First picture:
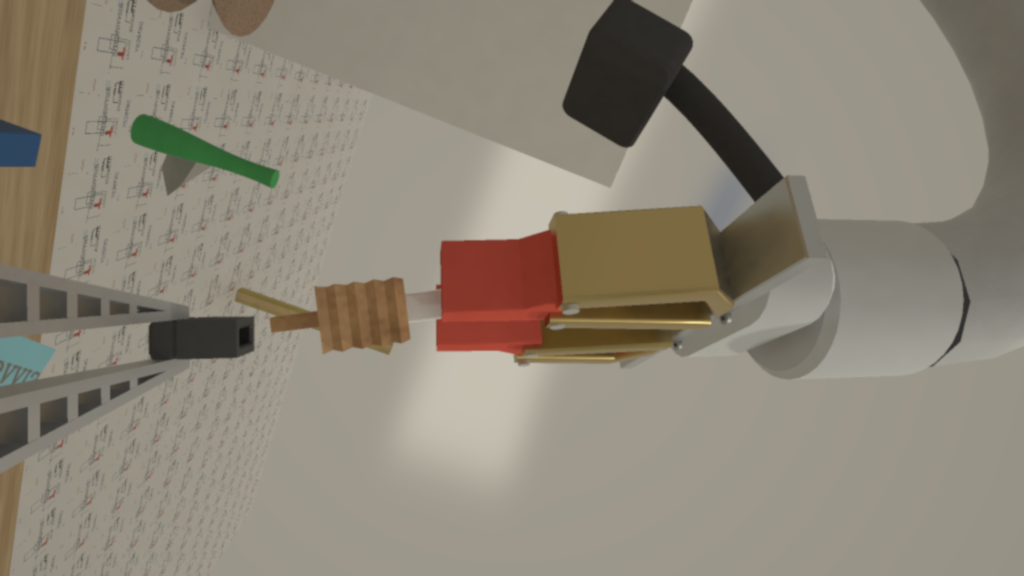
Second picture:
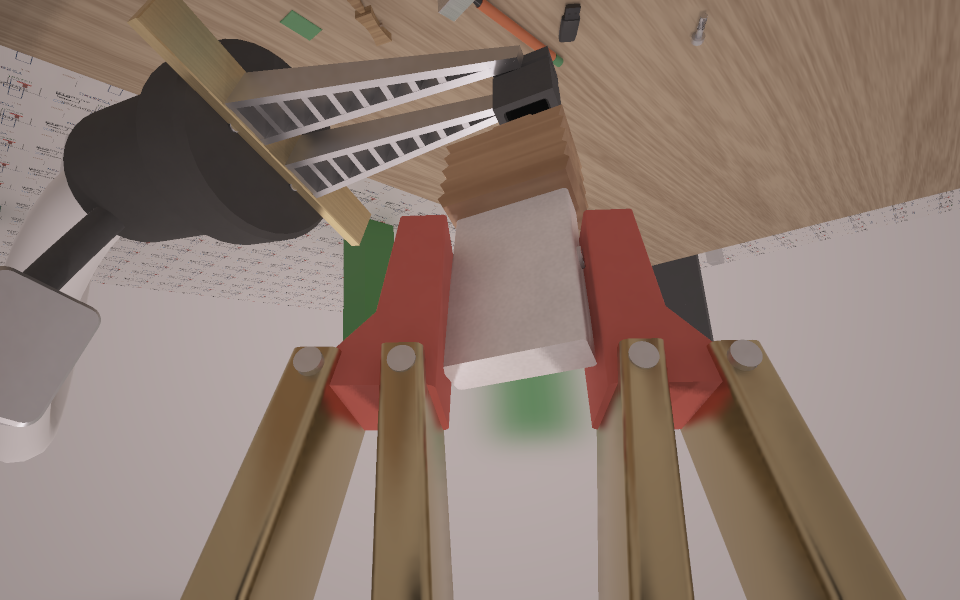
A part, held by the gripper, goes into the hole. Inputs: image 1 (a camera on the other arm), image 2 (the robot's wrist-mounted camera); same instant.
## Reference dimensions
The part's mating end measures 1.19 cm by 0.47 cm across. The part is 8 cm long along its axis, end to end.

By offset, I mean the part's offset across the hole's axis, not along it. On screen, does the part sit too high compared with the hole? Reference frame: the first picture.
Yes

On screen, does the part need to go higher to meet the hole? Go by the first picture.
No

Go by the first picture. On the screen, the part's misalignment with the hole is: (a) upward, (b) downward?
(a) upward

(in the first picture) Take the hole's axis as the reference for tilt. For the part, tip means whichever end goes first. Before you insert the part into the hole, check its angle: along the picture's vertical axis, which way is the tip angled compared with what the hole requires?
Down

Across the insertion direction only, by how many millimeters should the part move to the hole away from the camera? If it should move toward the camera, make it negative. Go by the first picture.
+4 mm

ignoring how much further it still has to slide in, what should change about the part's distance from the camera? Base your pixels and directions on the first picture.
make it farther
